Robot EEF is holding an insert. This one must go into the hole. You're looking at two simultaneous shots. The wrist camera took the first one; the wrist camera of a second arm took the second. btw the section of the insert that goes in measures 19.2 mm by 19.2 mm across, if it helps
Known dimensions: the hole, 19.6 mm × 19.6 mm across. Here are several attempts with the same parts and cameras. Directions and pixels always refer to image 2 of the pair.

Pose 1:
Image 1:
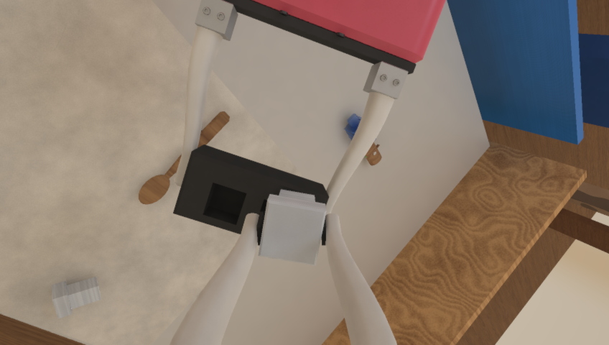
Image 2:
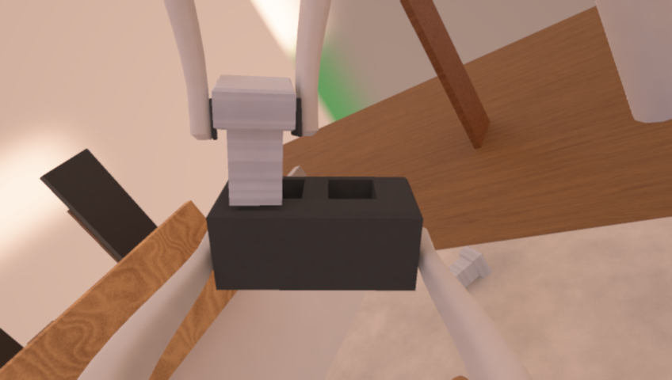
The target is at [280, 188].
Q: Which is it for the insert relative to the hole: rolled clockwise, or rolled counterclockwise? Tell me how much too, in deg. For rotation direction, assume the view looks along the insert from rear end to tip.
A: 9 degrees counterclockwise
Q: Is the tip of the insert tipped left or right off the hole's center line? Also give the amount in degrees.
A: 4 degrees left
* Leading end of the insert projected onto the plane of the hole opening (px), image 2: [256, 199]

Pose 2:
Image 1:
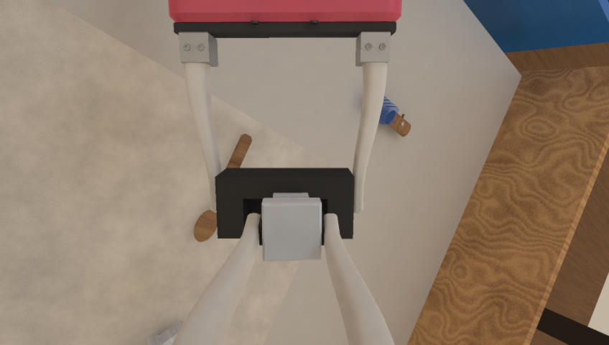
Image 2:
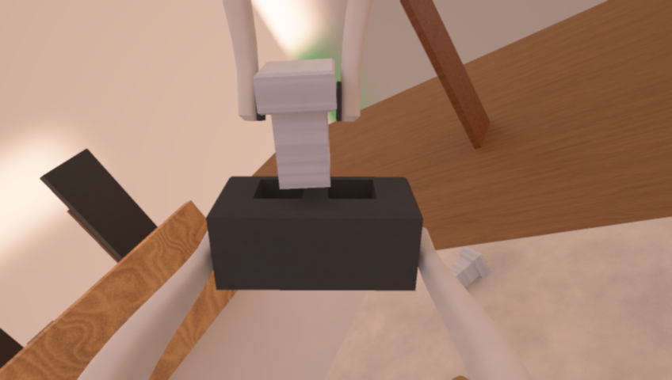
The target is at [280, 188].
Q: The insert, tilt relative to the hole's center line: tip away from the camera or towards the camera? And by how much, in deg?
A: 1 degree away
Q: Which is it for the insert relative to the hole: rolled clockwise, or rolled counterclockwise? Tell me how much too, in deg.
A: 0 degrees
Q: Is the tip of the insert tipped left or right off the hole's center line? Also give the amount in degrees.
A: 3 degrees right
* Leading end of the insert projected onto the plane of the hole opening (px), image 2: [306, 194]

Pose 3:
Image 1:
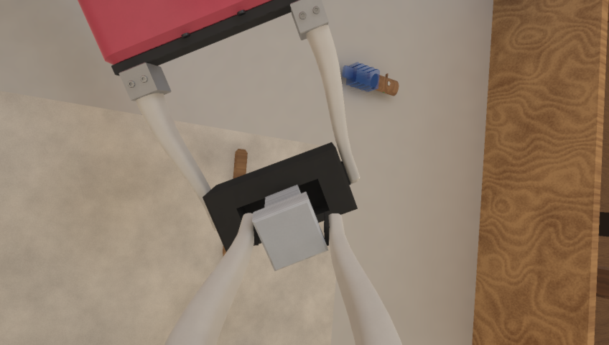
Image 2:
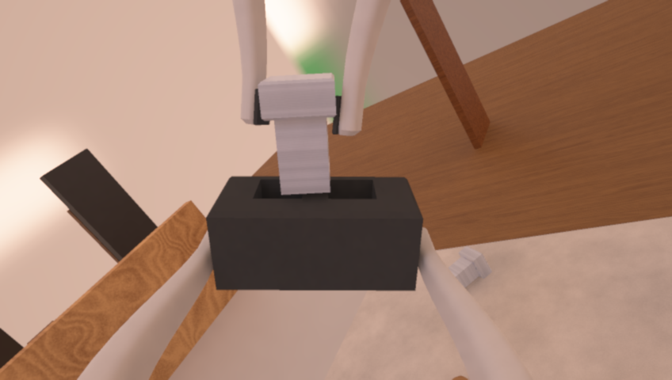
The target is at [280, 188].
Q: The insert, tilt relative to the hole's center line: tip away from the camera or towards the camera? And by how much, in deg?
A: 5 degrees towards
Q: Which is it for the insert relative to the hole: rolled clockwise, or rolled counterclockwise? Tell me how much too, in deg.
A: 1 degree counterclockwise
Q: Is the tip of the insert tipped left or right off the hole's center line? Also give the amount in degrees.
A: 3 degrees right
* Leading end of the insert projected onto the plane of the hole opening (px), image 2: [307, 190]

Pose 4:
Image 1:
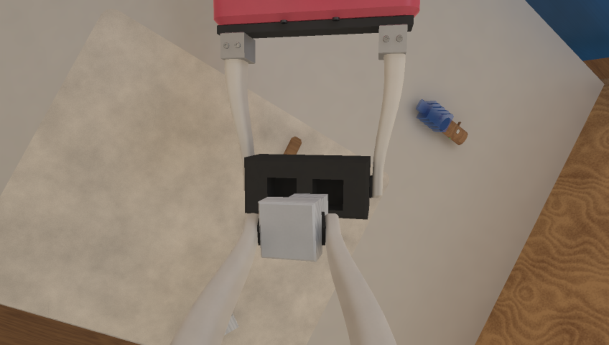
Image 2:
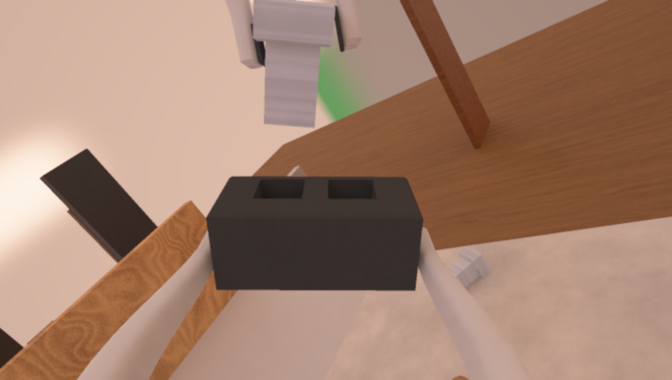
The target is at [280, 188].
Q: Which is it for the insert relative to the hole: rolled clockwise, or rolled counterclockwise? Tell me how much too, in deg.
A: 2 degrees counterclockwise
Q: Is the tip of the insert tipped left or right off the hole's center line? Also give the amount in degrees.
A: 5 degrees left
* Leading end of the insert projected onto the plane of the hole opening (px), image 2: [293, 184]

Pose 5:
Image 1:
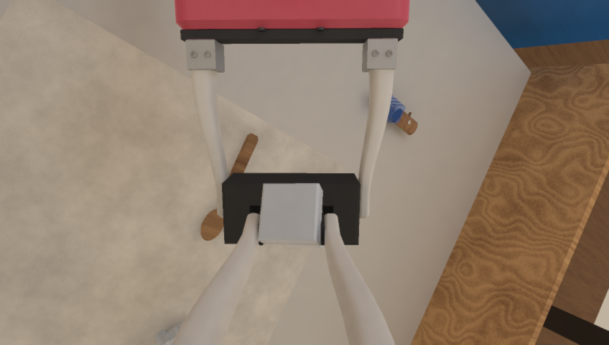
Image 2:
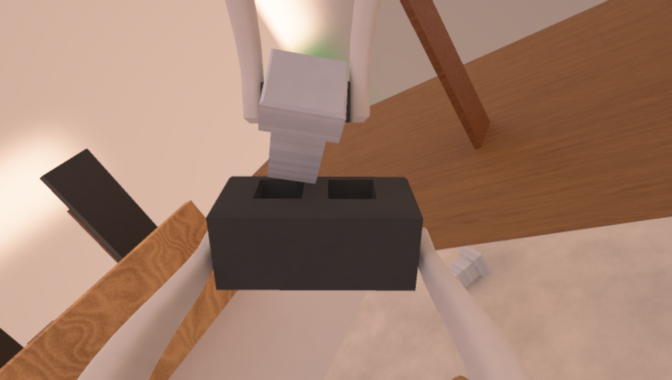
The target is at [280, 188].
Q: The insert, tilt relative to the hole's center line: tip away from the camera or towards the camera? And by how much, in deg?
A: 32 degrees away
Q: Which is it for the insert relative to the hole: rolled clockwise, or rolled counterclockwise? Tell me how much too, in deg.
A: 0 degrees
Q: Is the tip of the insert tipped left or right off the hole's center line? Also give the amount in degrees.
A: 6 degrees left
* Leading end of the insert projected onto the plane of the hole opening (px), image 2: [295, 187]

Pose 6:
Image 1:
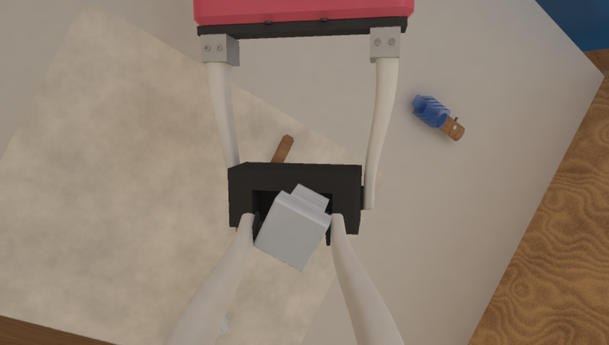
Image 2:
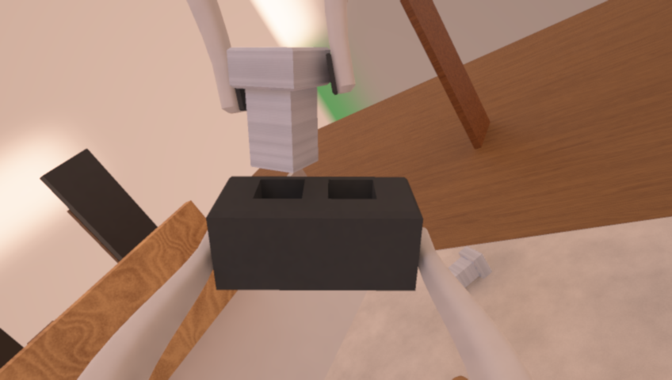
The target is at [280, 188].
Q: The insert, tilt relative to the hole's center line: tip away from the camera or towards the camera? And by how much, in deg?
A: 5 degrees towards
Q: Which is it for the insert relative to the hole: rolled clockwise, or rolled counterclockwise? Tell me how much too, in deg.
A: 26 degrees clockwise
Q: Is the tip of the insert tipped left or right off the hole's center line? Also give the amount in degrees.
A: 0 degrees
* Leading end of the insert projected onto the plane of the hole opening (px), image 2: [286, 193]
